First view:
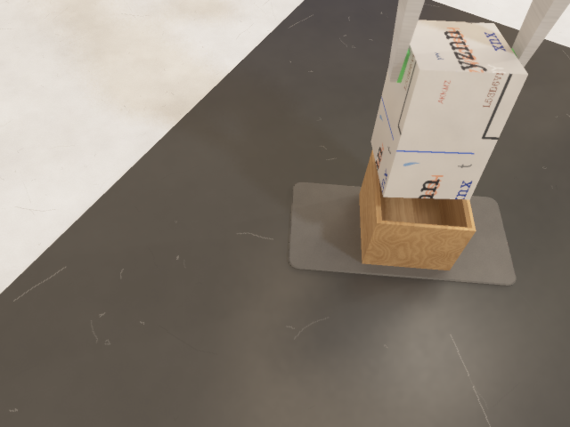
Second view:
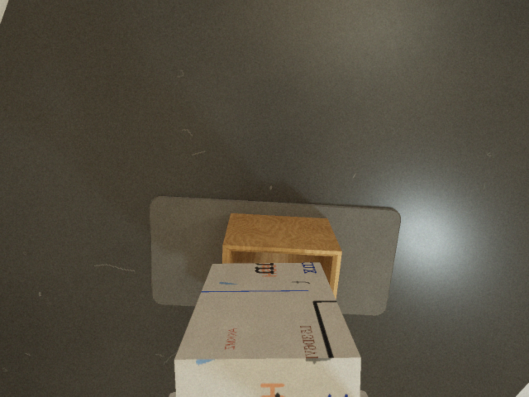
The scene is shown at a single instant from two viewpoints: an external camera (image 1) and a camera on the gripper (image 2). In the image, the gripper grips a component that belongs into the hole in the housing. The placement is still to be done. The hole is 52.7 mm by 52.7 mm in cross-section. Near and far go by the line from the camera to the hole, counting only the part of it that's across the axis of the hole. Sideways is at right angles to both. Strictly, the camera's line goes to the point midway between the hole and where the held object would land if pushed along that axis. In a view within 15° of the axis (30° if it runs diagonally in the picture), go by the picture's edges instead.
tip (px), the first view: (417, 169)
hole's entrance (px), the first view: (421, 188)
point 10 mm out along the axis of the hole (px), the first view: (425, 178)
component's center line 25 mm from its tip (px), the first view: (428, 136)
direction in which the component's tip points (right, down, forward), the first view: [-0.05, 0.69, 0.72]
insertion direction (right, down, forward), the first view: [-0.05, 0.59, 0.81]
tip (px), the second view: (266, 313)
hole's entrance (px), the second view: (278, 300)
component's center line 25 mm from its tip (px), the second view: (267, 339)
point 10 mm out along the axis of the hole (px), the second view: (279, 311)
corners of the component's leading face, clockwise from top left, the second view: (212, 263), (320, 262), (318, 361), (215, 362)
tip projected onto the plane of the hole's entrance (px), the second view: (266, 296)
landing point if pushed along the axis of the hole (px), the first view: (411, 185)

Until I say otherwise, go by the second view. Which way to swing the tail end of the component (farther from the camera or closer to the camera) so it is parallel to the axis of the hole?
farther

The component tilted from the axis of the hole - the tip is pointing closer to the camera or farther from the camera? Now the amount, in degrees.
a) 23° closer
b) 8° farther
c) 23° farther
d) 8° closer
b

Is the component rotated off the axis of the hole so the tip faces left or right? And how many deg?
0°

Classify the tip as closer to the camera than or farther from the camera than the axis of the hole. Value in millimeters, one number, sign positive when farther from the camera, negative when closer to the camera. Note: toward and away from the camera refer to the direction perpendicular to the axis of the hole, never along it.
-2.6

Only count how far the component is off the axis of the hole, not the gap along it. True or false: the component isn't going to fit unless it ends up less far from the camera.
False

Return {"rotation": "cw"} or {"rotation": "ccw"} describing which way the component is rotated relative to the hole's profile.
{"rotation": "ccw"}

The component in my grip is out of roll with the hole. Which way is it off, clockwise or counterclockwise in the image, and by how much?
Counterclockwise, by 4°.
